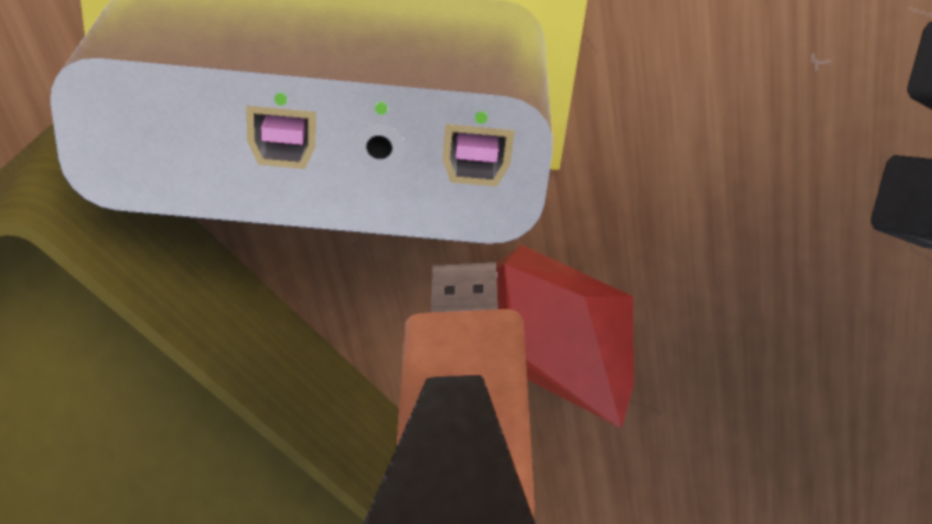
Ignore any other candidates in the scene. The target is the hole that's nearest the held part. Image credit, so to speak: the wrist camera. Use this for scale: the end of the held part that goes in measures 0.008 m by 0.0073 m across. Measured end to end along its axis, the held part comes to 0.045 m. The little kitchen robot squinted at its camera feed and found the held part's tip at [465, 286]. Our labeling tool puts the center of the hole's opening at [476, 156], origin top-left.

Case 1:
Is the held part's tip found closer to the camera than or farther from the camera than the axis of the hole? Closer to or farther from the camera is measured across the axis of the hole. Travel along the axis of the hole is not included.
Closer

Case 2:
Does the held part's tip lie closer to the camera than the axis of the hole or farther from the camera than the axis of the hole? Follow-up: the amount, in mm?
Closer, 2.5 mm

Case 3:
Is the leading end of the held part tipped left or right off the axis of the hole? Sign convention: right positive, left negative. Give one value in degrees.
-1

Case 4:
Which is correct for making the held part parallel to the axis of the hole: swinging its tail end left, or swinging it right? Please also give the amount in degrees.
Left, 1 deg

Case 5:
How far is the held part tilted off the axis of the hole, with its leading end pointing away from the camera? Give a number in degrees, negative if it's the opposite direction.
-1

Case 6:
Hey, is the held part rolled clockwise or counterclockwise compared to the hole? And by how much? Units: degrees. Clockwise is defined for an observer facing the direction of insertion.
Counterclockwise, 9 deg
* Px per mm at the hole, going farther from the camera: 5.7
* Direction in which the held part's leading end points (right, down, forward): [0.01, -0.65, 0.76]
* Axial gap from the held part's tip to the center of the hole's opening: 39.7 mm
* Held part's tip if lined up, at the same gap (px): [472, 302]
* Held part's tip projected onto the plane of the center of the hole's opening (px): [471, 141]
